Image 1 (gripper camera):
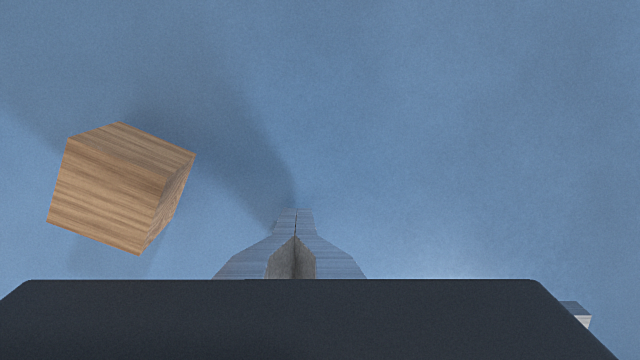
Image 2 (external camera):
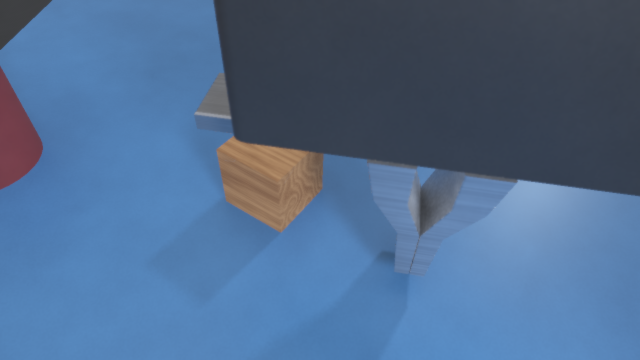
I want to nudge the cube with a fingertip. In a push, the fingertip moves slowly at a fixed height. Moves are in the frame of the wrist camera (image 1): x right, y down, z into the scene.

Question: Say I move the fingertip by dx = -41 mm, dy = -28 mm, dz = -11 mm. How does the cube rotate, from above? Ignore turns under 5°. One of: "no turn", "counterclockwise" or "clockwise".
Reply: counterclockwise
